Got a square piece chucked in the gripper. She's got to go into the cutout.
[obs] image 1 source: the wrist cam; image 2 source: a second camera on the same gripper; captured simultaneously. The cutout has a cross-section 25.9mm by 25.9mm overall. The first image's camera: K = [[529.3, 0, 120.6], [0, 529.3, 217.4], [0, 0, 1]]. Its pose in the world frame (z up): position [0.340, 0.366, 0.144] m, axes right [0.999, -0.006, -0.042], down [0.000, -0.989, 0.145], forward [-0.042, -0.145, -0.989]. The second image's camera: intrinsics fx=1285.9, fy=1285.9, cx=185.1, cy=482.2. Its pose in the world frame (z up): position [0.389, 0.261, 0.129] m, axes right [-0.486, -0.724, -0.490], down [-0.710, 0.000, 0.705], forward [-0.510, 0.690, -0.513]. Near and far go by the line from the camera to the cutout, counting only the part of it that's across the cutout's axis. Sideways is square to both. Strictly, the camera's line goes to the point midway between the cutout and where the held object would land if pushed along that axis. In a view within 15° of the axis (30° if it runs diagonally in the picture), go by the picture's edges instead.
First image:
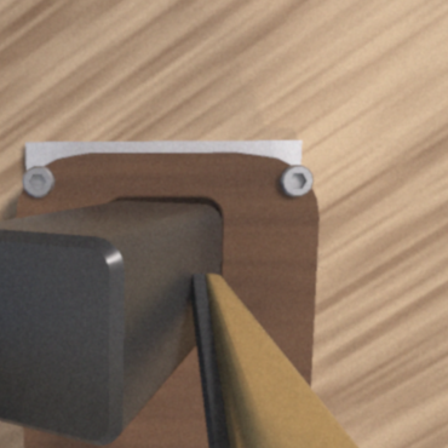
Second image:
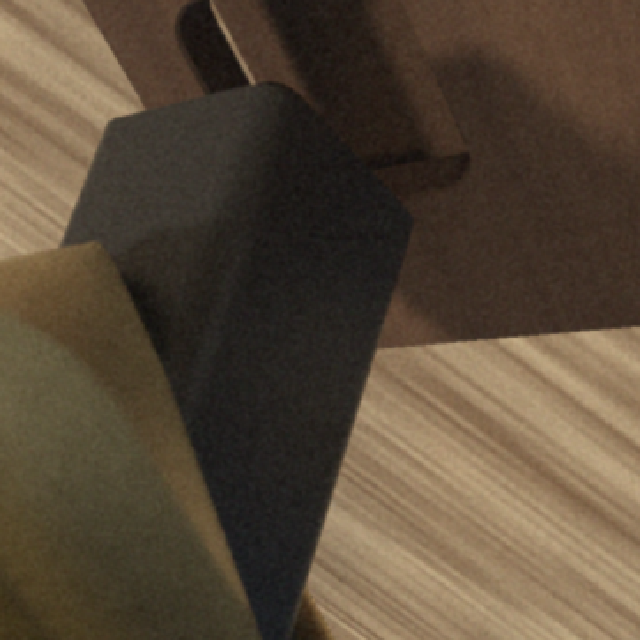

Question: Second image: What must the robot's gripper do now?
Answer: Swing the square piece's rear end 17° to the left and 13° nearer to the camera, pivoting on its tip. Shift the square piece 1.2 mm nearer to the camera. Then guide it straight in.
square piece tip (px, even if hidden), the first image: (161, 262)
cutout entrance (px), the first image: (162, 255)
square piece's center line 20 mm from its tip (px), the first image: (121, 283)
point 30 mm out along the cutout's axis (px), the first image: (168, 295)
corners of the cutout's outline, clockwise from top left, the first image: (103, 197), (222, 197), (220, 312), (104, 311)
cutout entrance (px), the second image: (319, 97)
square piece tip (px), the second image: (262, 167)
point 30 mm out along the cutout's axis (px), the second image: (171, 283)
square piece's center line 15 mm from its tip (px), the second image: (215, 302)
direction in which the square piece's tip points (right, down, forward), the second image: [0.31, -0.91, 0.27]
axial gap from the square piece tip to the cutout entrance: 11.1 mm
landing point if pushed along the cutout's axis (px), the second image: (312, 103)
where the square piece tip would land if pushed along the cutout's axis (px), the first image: (160, 251)
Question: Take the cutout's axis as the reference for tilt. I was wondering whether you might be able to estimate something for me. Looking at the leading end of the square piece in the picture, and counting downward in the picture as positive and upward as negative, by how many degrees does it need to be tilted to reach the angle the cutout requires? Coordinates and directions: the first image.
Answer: -2°
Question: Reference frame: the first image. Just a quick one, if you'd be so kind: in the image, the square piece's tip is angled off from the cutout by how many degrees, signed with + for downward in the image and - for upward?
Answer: +2°
